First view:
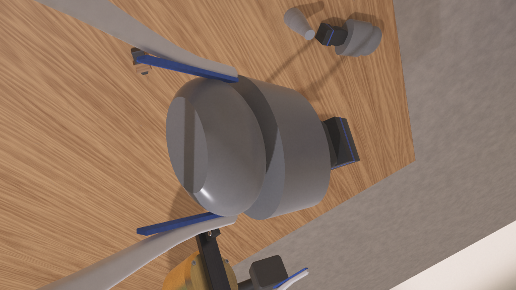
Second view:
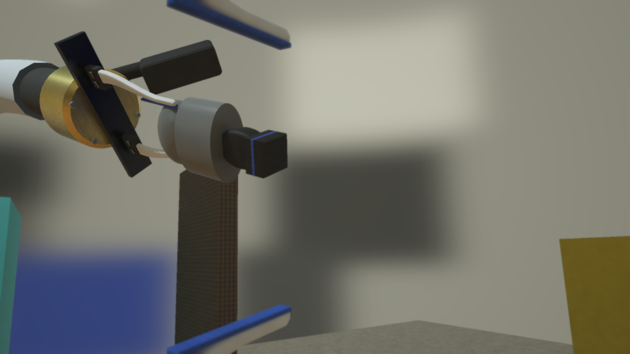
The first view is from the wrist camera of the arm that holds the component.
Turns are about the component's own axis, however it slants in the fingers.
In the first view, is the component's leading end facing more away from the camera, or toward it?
Away
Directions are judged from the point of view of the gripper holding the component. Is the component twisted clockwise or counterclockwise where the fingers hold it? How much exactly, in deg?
19° counterclockwise
